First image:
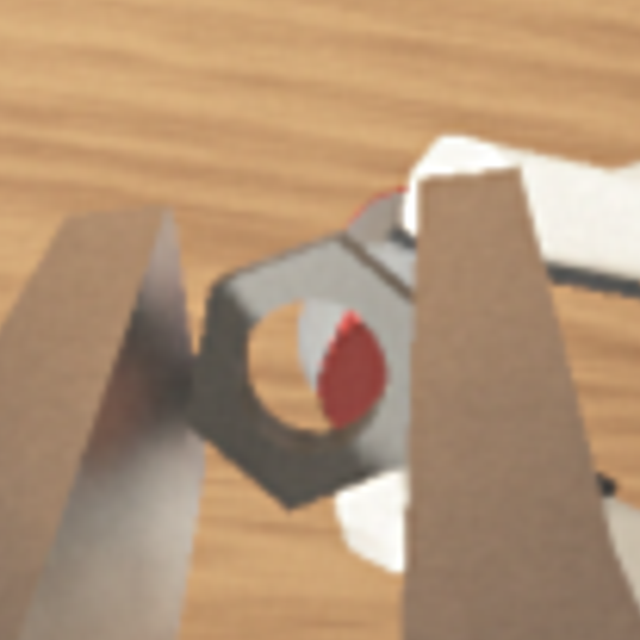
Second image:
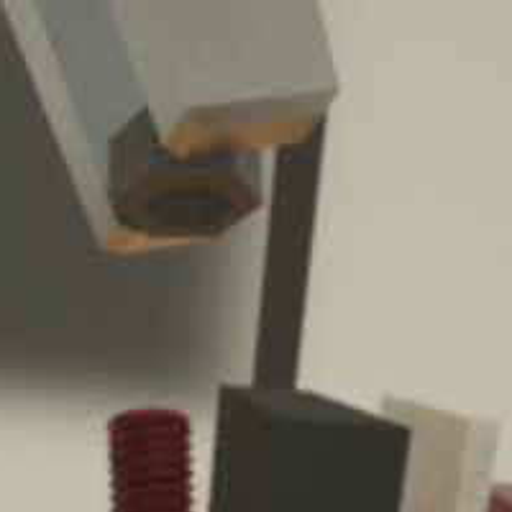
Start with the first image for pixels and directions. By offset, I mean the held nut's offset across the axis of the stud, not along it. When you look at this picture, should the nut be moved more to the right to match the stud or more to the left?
right

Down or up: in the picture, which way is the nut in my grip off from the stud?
up
